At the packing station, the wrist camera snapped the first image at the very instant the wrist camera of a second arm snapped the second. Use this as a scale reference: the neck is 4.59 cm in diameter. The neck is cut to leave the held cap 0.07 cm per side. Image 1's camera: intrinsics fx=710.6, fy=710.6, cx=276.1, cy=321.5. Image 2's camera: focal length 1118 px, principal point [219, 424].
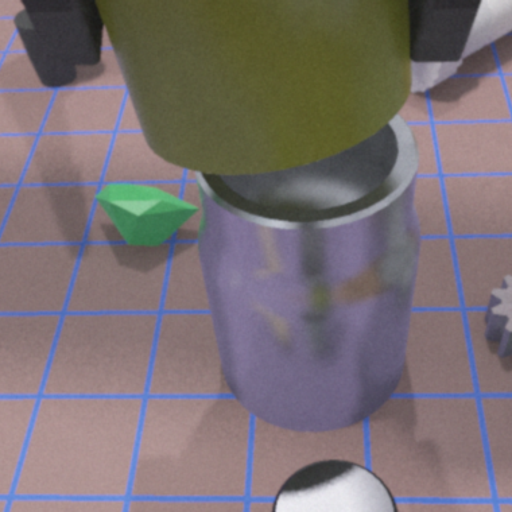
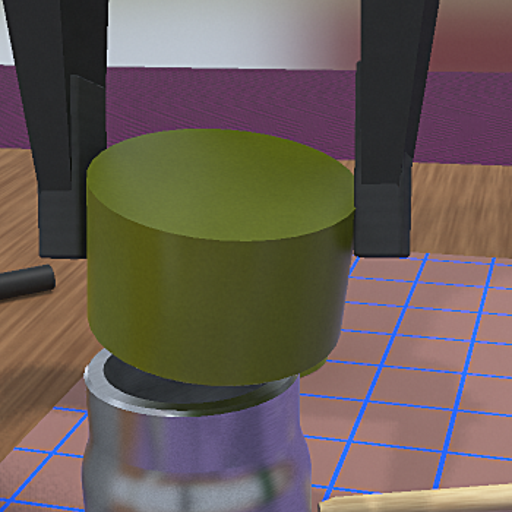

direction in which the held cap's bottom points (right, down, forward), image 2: [-0.06, 0.81, 0.58]
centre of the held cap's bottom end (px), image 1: [274, 97]
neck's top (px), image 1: [305, 147]
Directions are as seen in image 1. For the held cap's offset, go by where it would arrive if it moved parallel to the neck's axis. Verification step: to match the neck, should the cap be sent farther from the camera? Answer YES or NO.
NO
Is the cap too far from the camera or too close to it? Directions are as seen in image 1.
Too far from the camera, by 0.8 mm.
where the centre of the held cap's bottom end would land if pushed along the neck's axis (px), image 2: [216, 367]
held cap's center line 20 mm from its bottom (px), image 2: [220, 228]
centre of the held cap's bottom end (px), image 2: [214, 316]
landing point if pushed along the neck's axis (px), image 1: [277, 146]
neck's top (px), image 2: [191, 364]
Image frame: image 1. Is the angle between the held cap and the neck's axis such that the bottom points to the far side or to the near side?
near side
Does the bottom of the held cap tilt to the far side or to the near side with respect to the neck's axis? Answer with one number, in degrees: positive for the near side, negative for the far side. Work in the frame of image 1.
+7
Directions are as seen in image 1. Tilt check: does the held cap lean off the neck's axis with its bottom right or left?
right
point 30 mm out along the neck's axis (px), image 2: [185, 227]
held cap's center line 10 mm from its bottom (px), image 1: [264, 47]
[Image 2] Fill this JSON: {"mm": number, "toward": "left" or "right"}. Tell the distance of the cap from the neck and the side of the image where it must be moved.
{"mm": 5.2, "toward": "left"}
